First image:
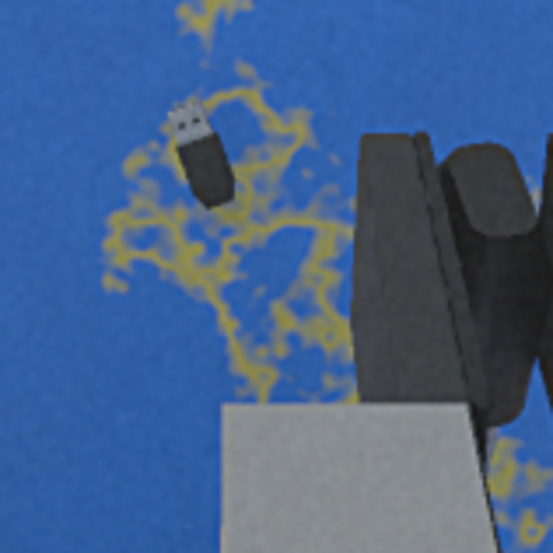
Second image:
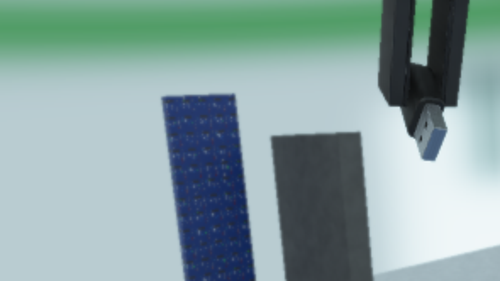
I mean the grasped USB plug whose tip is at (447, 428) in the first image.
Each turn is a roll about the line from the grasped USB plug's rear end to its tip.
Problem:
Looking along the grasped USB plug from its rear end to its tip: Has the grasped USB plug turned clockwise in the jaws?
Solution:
No
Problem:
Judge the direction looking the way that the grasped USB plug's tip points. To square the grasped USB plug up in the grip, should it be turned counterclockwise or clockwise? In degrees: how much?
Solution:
Clockwise, 9°
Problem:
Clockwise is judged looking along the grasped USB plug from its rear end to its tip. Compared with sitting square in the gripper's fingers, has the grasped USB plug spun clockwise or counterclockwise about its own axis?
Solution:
Counterclockwise
